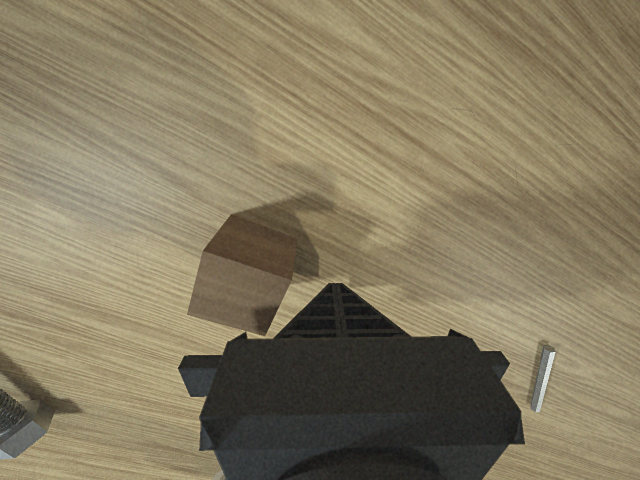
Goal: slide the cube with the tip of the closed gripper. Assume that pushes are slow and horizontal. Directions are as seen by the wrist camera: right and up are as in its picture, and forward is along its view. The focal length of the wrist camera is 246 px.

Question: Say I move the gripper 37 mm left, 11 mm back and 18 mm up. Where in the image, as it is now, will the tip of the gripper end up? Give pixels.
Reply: (262, 260)

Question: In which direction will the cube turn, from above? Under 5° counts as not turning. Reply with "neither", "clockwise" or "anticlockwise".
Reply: anticlockwise
